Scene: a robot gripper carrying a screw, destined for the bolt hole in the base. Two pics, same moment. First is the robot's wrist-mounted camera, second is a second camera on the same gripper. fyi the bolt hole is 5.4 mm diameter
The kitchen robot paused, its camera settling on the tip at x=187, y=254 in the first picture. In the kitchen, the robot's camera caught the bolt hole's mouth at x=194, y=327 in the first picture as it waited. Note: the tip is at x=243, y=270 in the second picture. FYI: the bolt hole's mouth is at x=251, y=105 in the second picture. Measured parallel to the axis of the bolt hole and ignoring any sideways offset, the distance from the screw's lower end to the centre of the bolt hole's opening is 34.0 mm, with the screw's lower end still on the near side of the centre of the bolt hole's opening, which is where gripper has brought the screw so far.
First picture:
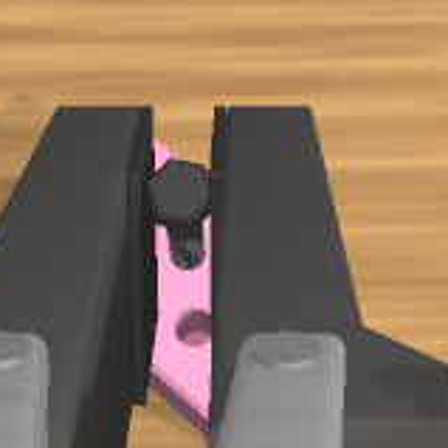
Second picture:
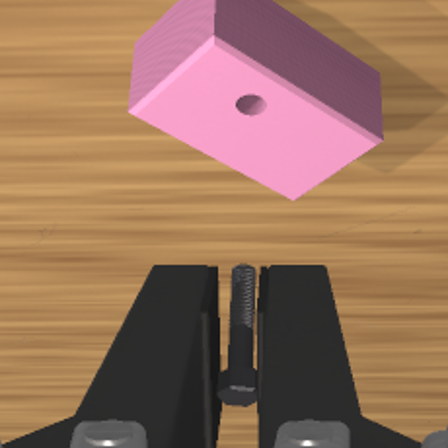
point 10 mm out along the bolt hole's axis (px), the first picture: x=191, y=308
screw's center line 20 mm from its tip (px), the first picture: x=181, y=197
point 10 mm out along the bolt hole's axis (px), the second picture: x=250, y=150
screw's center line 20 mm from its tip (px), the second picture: x=239, y=383
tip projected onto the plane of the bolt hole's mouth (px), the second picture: x=248, y=105
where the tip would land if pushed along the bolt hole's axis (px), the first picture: x=197, y=327
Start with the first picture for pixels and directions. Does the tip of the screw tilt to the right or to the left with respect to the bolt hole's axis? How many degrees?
0°
